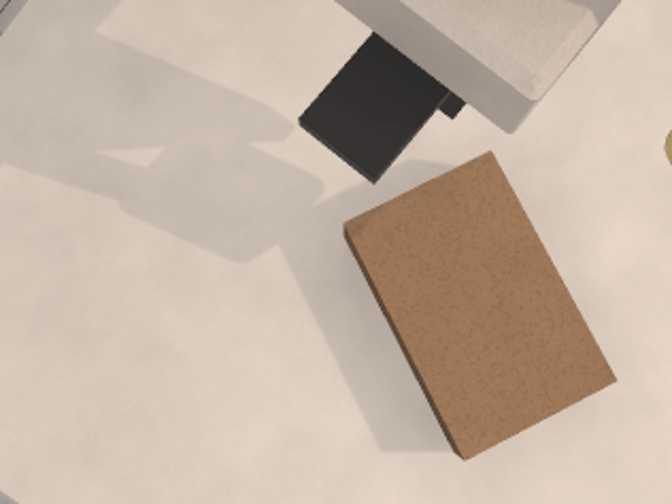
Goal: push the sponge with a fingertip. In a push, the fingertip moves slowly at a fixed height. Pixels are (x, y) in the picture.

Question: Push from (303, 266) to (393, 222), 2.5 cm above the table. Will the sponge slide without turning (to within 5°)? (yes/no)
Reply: no
